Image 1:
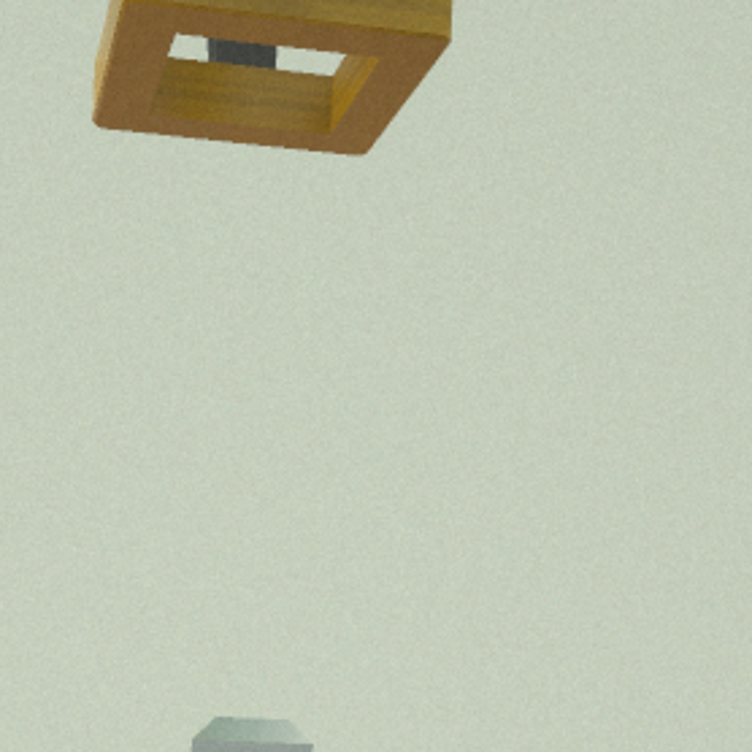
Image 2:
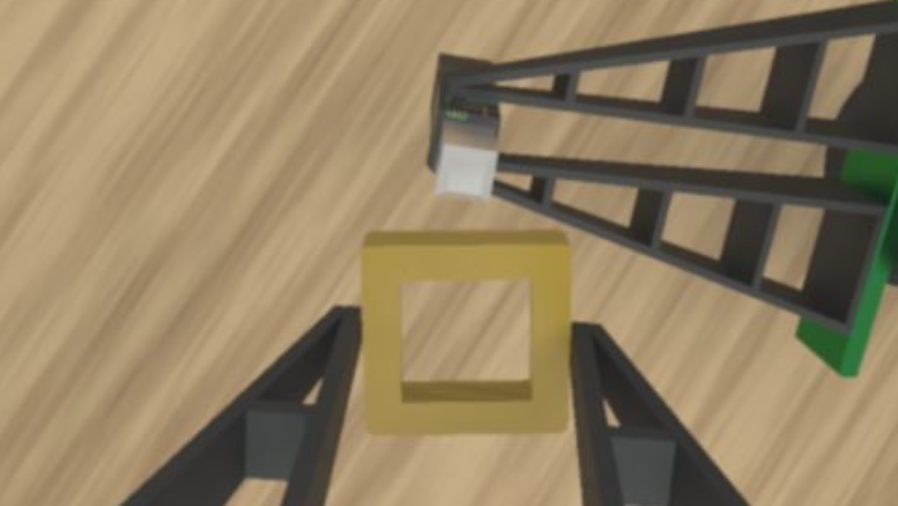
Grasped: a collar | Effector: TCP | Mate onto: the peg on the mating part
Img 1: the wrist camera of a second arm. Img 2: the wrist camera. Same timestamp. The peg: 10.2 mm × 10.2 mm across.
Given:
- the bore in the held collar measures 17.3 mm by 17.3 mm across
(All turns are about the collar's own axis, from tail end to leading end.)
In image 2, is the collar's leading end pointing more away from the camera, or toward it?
away
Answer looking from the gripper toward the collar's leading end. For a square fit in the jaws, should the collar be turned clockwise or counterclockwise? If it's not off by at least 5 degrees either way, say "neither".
neither
